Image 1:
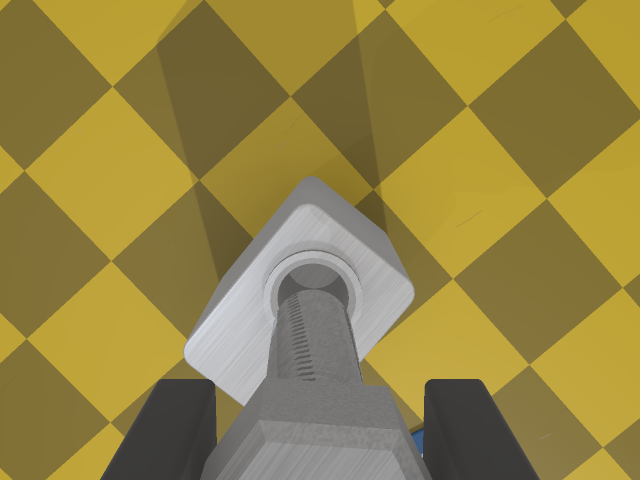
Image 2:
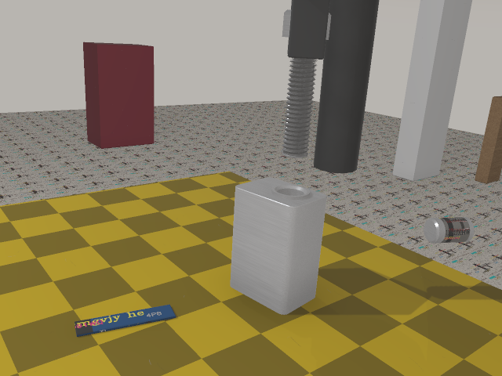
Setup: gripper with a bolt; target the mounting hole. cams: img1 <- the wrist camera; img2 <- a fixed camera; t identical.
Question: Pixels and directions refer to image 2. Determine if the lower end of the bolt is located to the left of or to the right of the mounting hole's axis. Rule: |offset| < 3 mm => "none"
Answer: none
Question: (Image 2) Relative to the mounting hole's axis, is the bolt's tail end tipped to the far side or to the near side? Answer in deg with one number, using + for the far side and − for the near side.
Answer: -1
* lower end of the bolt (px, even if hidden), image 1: (312, 325)
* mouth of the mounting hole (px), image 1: (313, 300)
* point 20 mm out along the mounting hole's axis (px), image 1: (312, 318)
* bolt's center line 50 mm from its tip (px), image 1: (314, 398)
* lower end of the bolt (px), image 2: (294, 154)
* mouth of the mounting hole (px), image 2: (290, 190)
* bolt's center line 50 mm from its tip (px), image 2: (301, 87)
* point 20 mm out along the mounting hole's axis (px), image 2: (293, 165)
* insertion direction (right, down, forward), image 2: [-0.06, 0.95, 0.31]
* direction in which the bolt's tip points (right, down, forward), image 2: [-0.06, 0.94, 0.33]
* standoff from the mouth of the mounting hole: 27.9 mm
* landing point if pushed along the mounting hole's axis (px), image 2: (291, 190)
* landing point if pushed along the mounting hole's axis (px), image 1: (313, 298)
